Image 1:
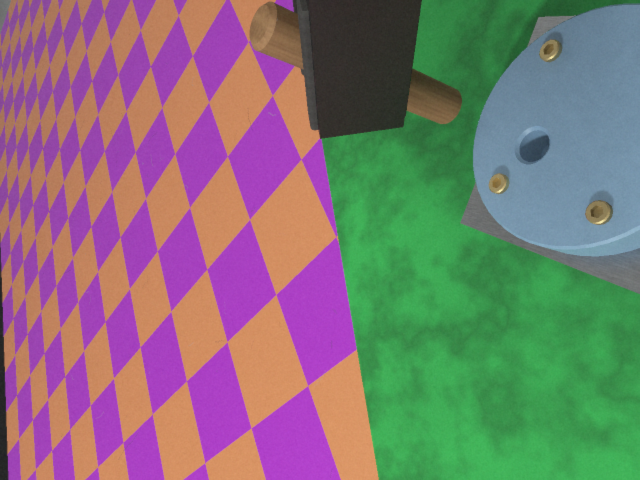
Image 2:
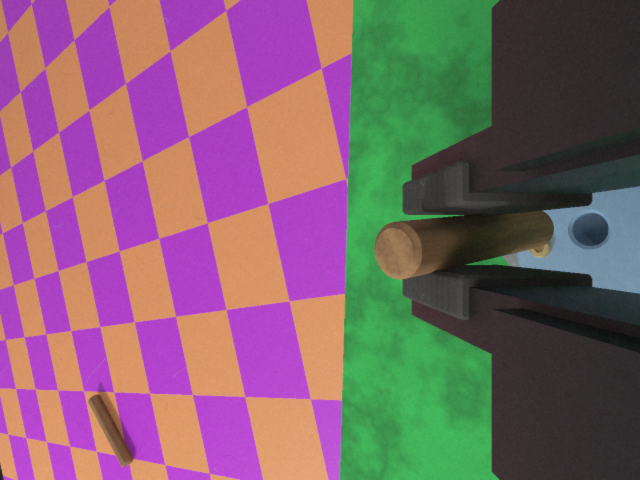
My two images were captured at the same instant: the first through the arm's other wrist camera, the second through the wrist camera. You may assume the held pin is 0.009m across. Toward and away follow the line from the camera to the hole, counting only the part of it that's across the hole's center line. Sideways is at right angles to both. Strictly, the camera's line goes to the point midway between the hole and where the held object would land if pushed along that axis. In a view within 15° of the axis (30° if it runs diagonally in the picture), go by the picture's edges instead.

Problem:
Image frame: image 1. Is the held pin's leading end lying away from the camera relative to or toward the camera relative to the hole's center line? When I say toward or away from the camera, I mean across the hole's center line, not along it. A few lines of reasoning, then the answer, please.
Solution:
Image 1: tip at [449, 107], hole at [532, 145]
Image 2: tip at [535, 228], hole at [589, 229]
Let g be the gap along the axis, d the offset away from image 1's camera, and s the offset downward in image 1
s ≈ 0.5 mm
In image 1 it looks 21.7 mm out along the axis: 0.59 g + 0.81 d = 21.7
In image 2 it looks -1.1 mm across the axis (down is positive): -0.88 d + 0.48 s = -1.1
Solving: g = 34.7 mm, d = 1.5 mm
Answer: Away
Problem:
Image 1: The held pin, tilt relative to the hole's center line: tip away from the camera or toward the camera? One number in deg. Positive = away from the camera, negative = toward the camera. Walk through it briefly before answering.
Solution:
If it were straight, the held pin would be seen about 46° from end-on
It's seen about 43° from end-on
Its tail end leans 46 - 43 = 3° toward the camera, so its tip points away from the camera
Answer: 3
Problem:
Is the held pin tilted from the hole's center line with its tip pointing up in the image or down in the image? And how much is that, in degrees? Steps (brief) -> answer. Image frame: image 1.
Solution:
Tip at [449, 107]
50 mm back along its center line: [280, 33]
If it were straight, that would be at [278, 25]
The difference has a component of 6.9 px down in the image
At about 5.59 px/mm, that's 6.9 / 5.59 = 1.2 mm
Its tail end leans asin(1.2 / 50) = 1° that way, so its tip points up in the image
Answer: 1 deg up
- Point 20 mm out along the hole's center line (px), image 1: [489, 124]
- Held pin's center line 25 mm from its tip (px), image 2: [484, 236]
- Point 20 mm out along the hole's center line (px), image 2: [563, 231]
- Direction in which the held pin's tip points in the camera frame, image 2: [0.70, -0.08, 0.71]
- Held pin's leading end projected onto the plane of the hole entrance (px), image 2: [584, 225]
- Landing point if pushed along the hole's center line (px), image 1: [527, 144]
